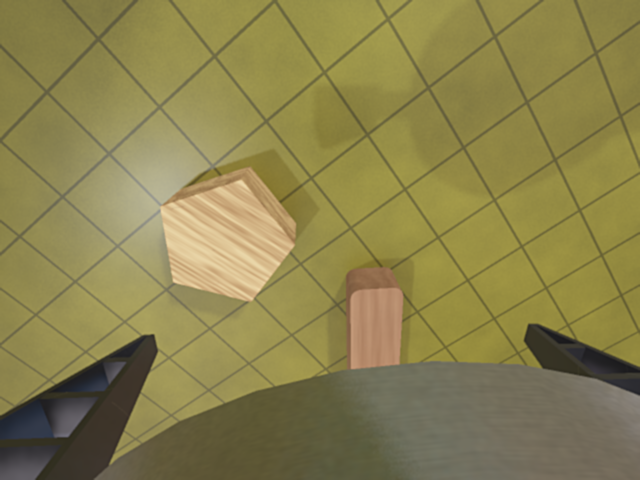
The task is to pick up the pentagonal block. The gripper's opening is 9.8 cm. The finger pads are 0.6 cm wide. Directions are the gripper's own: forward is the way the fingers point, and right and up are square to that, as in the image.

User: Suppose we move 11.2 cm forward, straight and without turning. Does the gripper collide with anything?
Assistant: Yes.

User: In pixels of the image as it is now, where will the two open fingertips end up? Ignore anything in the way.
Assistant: [232, 207] and [411, 204]
